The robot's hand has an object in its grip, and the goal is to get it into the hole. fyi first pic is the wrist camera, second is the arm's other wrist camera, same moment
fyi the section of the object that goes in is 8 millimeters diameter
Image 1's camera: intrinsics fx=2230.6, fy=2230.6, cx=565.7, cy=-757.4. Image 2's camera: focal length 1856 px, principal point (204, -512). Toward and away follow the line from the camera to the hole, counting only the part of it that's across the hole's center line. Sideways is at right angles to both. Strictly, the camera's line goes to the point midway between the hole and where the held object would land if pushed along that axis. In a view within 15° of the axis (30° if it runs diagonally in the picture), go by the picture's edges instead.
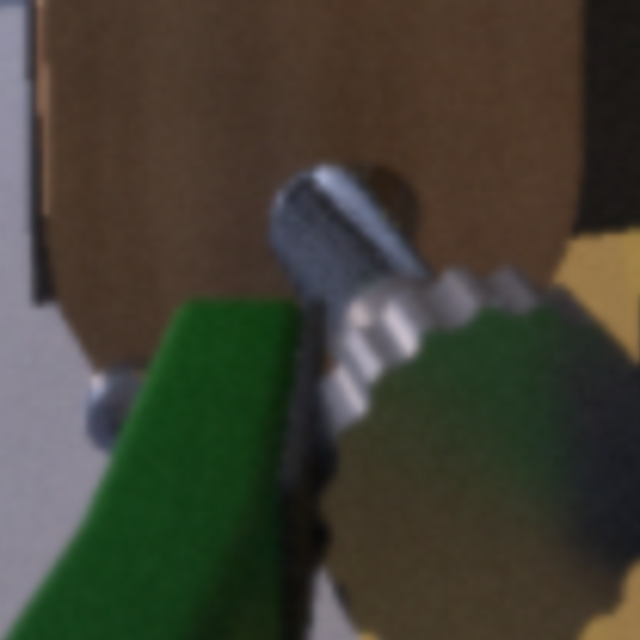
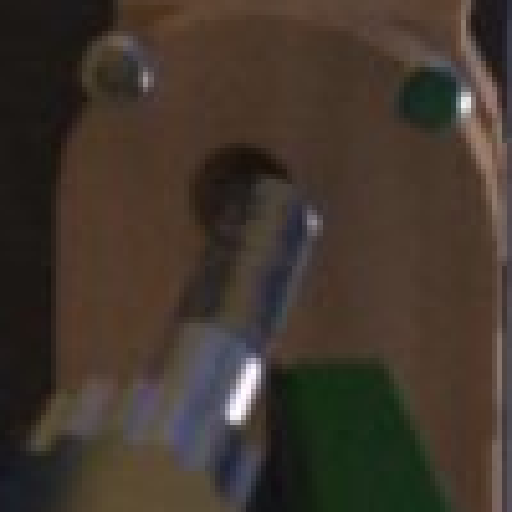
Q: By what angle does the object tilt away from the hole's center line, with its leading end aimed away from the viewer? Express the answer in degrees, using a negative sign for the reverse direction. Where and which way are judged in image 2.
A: -8
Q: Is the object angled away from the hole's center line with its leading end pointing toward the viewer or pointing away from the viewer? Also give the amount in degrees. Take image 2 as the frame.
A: 8 degrees toward
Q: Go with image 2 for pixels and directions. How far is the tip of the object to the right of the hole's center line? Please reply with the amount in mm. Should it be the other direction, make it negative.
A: 2.8
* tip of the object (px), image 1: (322, 220)
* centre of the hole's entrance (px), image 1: (356, 226)
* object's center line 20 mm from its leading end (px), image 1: (393, 330)
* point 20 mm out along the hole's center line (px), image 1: (409, 380)
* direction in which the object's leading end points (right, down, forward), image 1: [-0.32, 0.07, 0.94]
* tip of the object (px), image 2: (271, 217)
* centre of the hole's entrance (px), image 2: (242, 199)
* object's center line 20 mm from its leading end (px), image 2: (211, 358)
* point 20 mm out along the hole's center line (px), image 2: (198, 307)
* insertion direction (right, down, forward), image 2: [0.19, -0.03, 0.98]
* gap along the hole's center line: 0.7 mm
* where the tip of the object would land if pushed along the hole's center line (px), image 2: (272, 213)
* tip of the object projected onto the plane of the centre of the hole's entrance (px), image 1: (321, 216)
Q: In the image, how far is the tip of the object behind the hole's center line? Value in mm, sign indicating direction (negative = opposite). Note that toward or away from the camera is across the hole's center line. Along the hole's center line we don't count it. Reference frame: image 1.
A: -1.8
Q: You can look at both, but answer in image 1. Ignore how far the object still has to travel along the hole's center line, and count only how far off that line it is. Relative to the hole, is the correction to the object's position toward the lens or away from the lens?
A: Away from the lens
